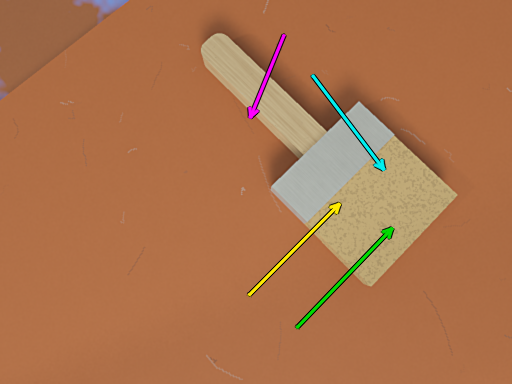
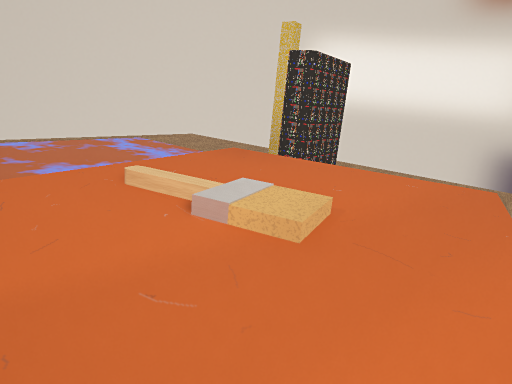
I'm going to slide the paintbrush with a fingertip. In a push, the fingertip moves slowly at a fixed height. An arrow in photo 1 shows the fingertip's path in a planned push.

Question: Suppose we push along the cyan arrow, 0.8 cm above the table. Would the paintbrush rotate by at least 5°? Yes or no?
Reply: Yes

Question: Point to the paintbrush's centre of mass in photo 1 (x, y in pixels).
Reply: (329, 161)
